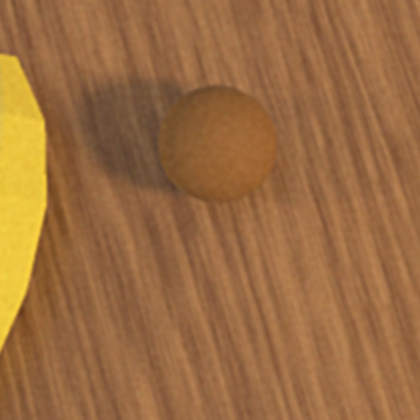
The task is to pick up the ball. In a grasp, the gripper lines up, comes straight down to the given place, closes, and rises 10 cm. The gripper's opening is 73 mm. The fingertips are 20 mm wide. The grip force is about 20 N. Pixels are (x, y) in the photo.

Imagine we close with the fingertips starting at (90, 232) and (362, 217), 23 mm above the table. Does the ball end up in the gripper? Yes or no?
No
